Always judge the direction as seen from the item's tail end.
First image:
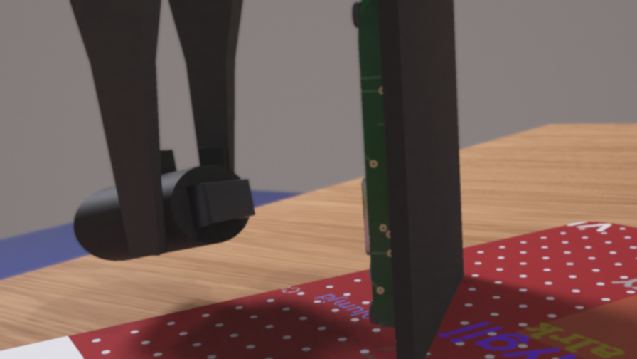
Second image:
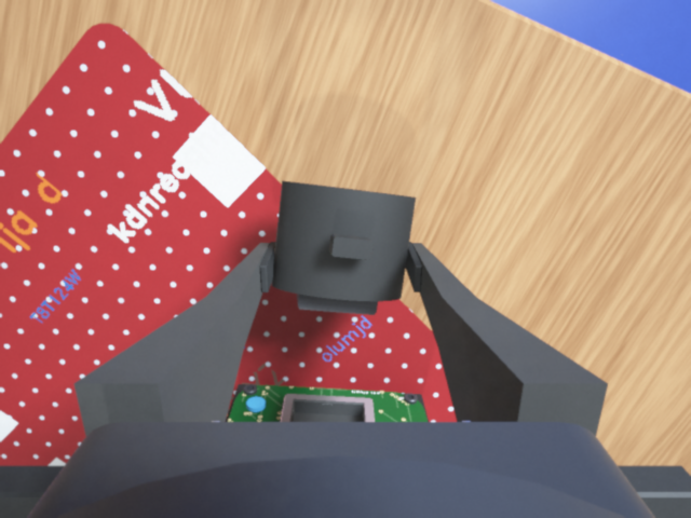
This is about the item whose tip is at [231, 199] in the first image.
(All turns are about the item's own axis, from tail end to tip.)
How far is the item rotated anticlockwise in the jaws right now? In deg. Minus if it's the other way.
8
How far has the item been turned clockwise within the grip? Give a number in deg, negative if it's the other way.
-8
